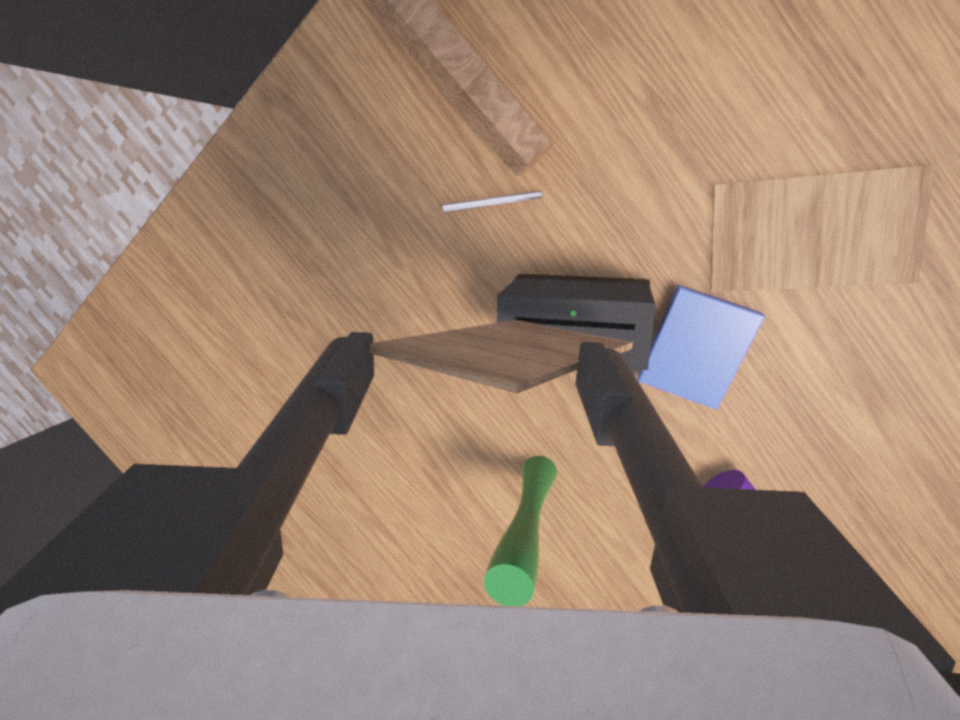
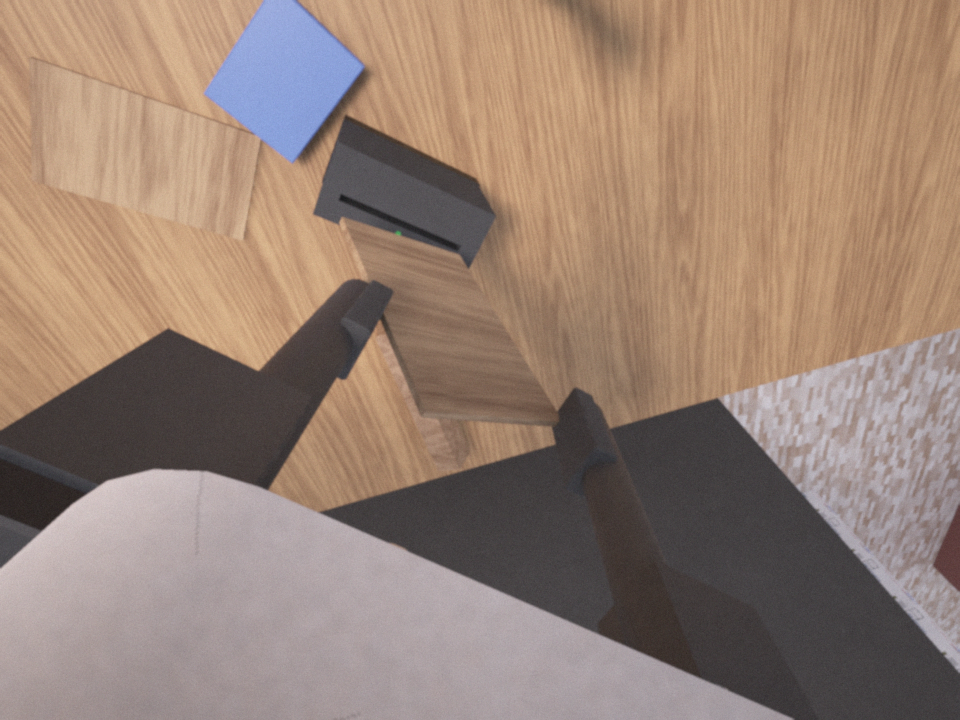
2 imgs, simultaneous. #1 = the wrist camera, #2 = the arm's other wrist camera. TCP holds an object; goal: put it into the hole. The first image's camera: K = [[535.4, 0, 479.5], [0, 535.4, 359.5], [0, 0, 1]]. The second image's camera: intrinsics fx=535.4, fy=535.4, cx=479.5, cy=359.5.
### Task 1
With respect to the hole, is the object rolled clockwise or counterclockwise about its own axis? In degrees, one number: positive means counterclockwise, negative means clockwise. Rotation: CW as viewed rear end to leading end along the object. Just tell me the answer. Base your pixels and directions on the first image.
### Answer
-3

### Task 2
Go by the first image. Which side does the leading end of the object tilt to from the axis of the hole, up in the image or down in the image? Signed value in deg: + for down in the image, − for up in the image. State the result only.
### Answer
+7

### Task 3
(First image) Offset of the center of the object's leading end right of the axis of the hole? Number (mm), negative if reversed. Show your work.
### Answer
Leading end at (569, 333), hole at (572, 323)
Gap along the axis ≈ 16.2 mm
Pushed straight in, it lands at (573, 323)
Its miss has a component of 0.1 px right
Scale that way ≈ 2.53 px/mm
Offset = 0.1 / 2.53 = 0.0 mm
Answer: 0.0

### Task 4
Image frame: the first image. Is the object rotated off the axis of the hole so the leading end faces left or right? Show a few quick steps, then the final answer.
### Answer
Leading end at (569, 333)
50 mm back along its center line: (500, 350)
If it were straight, that would be at (555, 378)
The difference has a component of 57.1 px left
At about 3.42 px/mm, that's 57.1 / 3.42 = 16.7 mm
Its rear end leans asin(16.7 / 50) = 20° that way, so its leading end points right
Answer: right

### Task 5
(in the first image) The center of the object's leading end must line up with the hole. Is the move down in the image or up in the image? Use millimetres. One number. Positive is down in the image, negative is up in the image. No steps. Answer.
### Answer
+0.1
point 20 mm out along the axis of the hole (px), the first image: (568, 336)
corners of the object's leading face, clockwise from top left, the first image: (514, 319), (632, 342), (631, 348), (513, 325)
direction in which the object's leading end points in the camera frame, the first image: [0.55, -0.14, 0.82]
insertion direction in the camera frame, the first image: [0.24, -0.30, 0.92]
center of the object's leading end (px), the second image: (403, 239)
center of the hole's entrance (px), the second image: (402, 224)
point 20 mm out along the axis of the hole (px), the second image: (404, 243)
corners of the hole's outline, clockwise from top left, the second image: (340, 193), (461, 245), (458, 251), (338, 200)
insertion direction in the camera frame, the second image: [-0.16, -0.54, 0.83]
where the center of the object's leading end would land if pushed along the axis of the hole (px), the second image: (402, 224)
